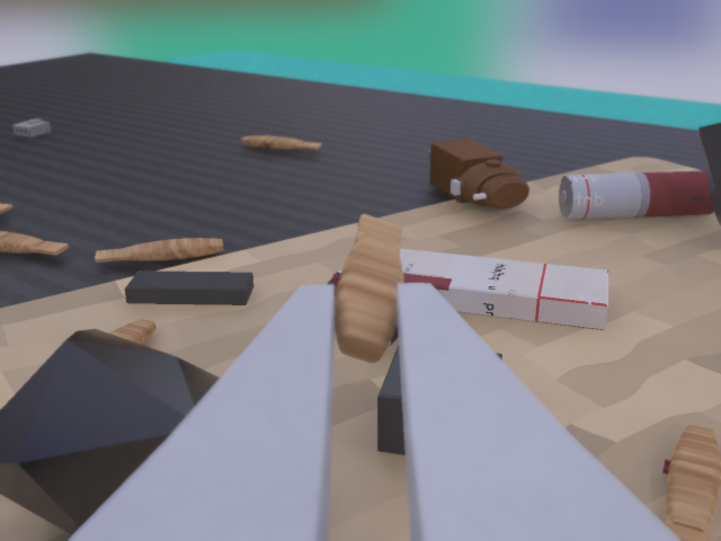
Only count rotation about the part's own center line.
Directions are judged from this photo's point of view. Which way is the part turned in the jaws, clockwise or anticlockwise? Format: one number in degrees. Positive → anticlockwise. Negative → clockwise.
-19
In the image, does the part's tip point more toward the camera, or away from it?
away
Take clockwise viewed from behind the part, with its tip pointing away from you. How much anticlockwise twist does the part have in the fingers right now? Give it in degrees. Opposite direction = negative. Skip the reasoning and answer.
-19
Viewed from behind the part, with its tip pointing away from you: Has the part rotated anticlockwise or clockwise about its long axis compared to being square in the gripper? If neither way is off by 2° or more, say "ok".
clockwise
